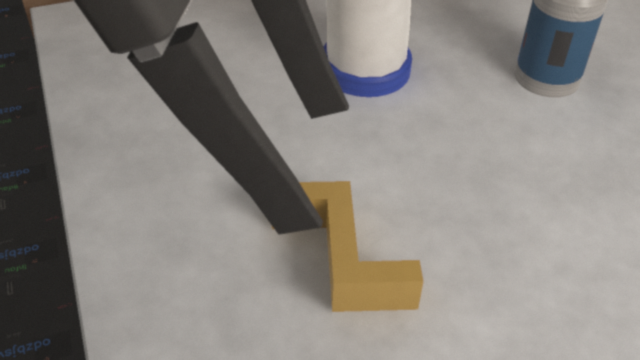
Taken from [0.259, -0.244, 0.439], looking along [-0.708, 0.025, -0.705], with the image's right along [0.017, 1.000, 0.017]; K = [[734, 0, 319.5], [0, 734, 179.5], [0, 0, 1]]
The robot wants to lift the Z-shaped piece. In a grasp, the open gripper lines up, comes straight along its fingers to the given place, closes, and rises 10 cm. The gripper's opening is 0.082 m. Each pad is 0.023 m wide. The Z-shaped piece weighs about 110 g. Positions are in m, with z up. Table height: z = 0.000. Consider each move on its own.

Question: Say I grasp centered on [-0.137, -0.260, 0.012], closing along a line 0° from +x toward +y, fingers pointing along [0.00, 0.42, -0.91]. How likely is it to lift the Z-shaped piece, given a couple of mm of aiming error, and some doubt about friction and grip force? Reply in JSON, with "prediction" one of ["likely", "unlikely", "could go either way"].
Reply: {"prediction": "likely"}

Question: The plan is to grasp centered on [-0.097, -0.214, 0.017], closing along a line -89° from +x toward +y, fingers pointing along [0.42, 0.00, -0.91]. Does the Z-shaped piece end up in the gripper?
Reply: Yes.

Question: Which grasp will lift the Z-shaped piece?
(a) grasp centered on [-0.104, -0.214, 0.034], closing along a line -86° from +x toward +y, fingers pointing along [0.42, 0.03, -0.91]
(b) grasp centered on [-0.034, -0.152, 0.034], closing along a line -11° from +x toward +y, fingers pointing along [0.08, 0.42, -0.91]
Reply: (a)

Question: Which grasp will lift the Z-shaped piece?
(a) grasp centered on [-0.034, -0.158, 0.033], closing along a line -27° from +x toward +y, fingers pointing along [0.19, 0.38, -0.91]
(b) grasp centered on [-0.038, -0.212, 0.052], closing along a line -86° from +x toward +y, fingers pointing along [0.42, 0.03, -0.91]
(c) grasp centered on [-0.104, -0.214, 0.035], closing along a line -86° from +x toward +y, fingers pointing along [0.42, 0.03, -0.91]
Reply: (c)

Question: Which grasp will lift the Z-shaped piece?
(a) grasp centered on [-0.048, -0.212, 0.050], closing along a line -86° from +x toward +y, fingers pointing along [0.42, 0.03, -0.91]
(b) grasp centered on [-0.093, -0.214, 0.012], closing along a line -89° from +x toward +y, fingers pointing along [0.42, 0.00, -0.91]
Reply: (b)

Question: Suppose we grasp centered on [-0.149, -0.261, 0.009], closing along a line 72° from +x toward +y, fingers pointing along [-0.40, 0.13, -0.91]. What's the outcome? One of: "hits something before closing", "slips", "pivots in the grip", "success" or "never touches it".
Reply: hits something before closing

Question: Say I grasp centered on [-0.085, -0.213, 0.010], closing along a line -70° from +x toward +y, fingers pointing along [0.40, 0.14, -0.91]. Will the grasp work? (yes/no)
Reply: yes
